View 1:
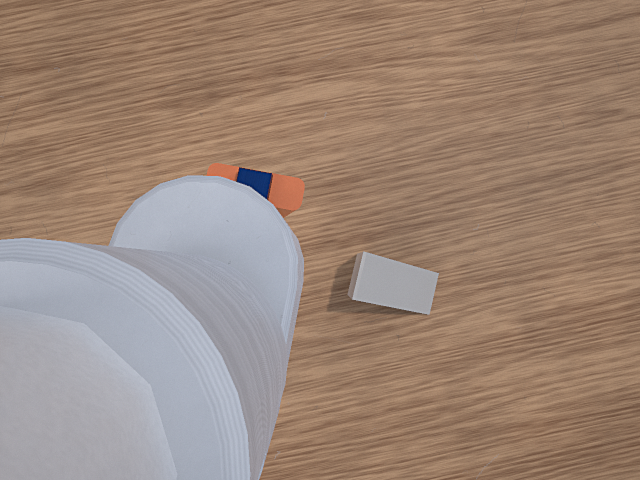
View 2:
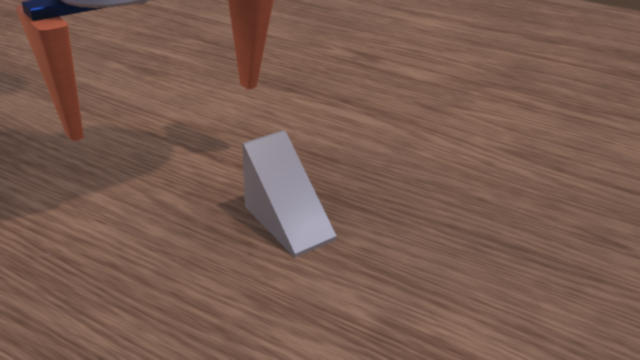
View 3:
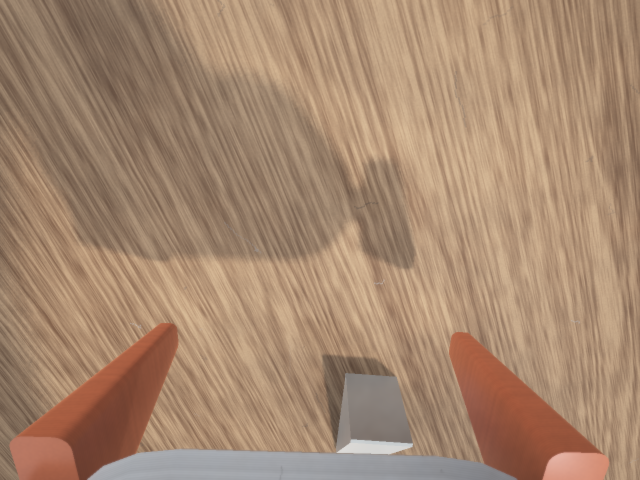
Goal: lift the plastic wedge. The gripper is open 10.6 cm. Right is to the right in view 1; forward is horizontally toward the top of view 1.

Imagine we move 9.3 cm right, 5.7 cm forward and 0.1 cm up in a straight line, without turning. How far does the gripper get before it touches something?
All the way
